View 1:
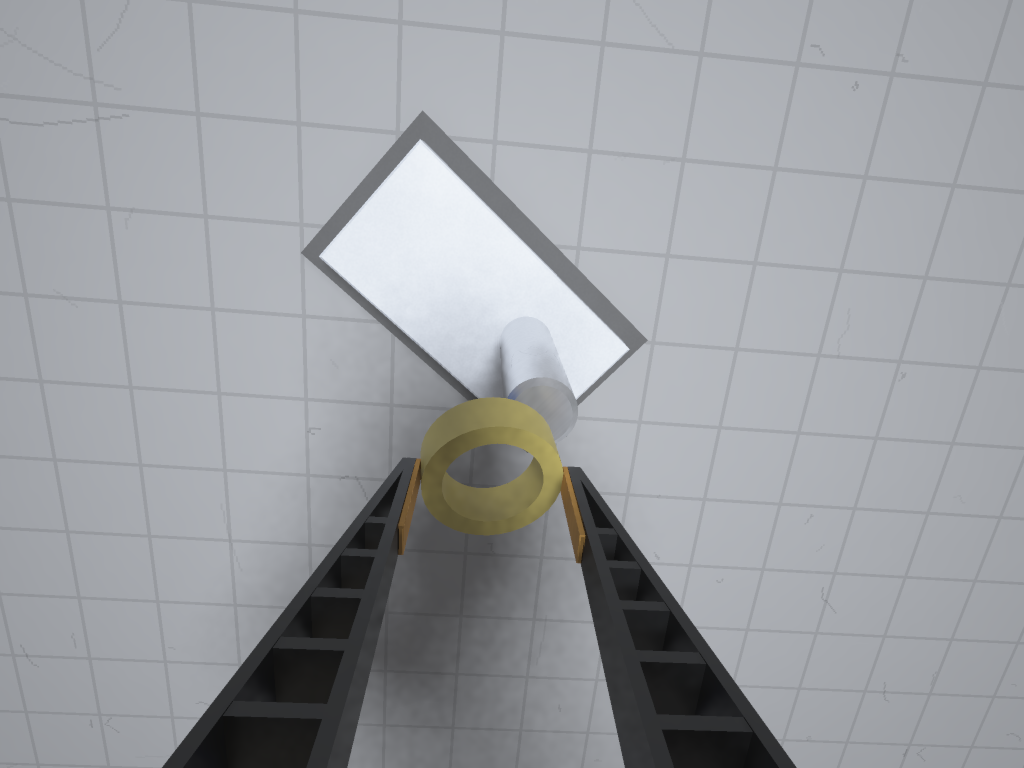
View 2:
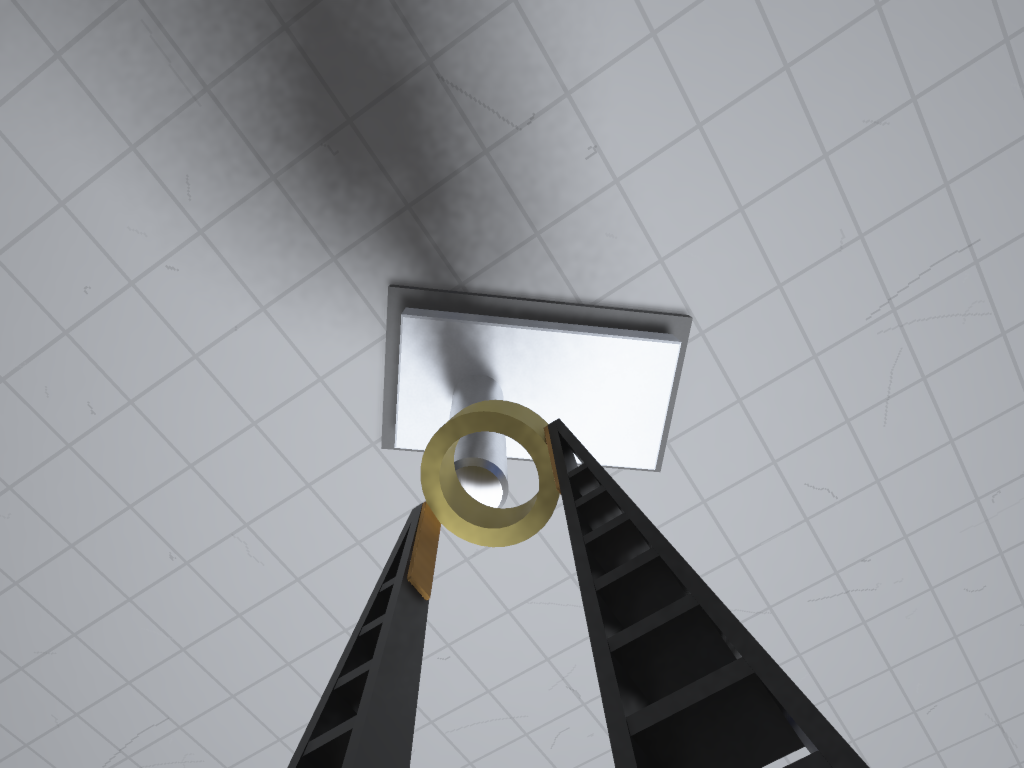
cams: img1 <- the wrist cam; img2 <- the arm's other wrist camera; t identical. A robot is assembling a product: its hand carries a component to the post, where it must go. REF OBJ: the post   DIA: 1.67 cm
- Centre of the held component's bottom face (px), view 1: [487, 452]
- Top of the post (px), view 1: [541, 415]
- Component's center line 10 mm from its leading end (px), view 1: [493, 484]
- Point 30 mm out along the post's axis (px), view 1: [555, 479]
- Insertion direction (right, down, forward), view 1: [-0.03, -0.32, 0.95]
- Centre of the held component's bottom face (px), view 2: [499, 463]
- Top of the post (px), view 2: [472, 492]
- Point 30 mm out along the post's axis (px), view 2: [467, 574]
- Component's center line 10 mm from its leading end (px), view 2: [488, 480]
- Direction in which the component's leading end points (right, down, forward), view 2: [0.20, -0.20, 0.96]
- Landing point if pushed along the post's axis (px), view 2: [499, 447]
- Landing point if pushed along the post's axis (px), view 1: [488, 436]
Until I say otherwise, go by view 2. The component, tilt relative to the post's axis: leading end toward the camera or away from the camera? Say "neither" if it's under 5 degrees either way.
Away
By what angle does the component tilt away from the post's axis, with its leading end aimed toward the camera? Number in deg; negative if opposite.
-6.6
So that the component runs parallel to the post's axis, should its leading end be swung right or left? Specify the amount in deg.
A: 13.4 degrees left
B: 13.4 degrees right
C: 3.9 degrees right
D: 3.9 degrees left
A
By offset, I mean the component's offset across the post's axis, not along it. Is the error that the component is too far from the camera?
No
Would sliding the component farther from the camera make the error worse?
No
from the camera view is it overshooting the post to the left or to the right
to the right
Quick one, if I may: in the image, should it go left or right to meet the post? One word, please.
left
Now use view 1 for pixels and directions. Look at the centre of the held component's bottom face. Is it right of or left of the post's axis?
Left
